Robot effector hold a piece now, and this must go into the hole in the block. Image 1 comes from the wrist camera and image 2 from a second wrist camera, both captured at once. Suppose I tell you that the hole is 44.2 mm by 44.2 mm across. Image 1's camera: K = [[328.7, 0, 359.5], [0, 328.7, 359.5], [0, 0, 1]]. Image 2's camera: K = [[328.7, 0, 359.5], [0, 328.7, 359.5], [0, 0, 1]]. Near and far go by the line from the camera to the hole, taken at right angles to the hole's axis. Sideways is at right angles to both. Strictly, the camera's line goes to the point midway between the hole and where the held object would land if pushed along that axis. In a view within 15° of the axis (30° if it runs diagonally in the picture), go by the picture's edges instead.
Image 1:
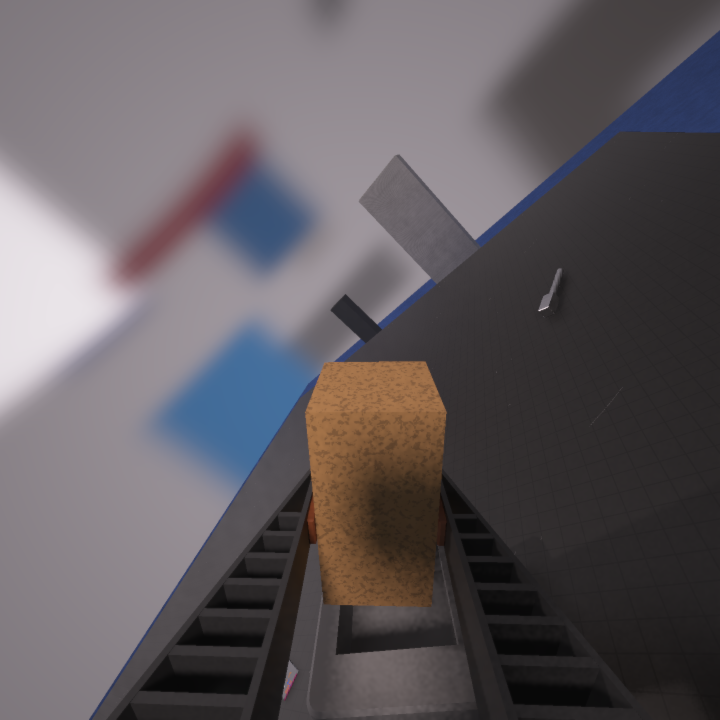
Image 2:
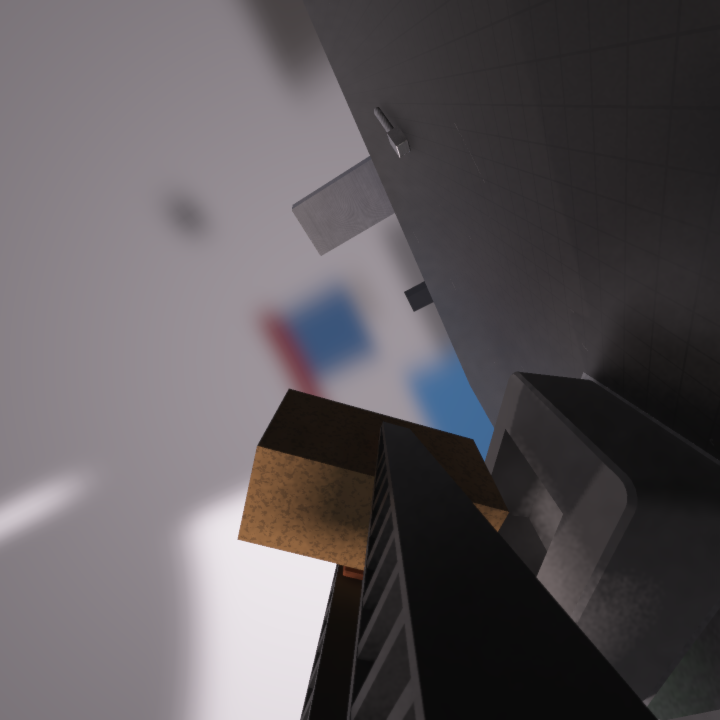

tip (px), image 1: [376, 556]
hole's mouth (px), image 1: [392, 588]
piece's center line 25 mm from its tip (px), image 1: [376, 509]
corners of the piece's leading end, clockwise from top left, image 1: [335, 518], [417, 519], [431, 607], [323, 604]
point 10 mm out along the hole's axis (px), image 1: [388, 571]
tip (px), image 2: [467, 509]
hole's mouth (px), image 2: [511, 512]
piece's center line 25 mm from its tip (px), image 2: [405, 493]
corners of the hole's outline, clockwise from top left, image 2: [505, 428], [563, 514], [519, 616], [480, 511]
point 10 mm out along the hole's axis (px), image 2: [484, 509]
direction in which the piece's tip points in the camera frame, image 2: [0.96, 0.27, 0.06]
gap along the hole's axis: 15 mm
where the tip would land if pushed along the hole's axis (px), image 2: [505, 514]
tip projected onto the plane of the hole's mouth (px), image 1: [382, 581]

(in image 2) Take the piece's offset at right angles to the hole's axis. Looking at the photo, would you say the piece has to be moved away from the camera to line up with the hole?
No

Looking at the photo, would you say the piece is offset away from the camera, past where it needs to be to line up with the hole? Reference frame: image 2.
Yes

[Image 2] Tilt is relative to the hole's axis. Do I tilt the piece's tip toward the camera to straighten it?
Yes.

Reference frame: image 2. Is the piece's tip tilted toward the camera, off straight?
No.

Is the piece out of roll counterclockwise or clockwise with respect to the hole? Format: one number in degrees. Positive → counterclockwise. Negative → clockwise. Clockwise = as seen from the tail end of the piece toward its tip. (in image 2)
0

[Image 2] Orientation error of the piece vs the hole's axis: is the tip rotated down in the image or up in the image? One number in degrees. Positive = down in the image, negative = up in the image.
7

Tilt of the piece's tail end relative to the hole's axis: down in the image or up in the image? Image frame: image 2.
up

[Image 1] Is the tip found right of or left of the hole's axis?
left

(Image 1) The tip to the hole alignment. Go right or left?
right

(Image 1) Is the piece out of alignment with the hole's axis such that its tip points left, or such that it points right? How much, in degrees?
10° left

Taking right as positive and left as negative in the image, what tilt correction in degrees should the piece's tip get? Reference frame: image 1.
10°
